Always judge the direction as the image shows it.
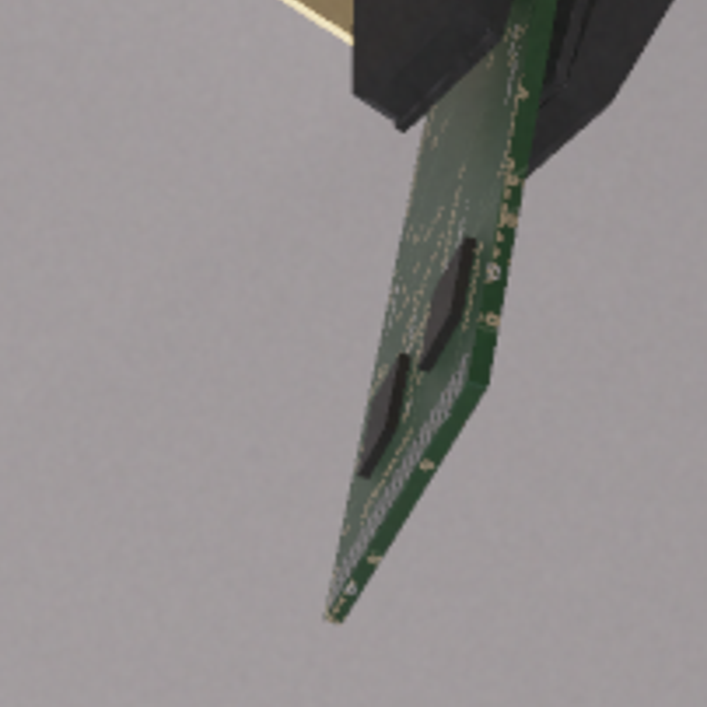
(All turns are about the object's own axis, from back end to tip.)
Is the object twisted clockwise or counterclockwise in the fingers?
counterclockwise
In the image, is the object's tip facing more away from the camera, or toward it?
toward
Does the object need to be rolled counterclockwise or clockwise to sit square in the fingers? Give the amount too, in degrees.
clockwise, 16.2°
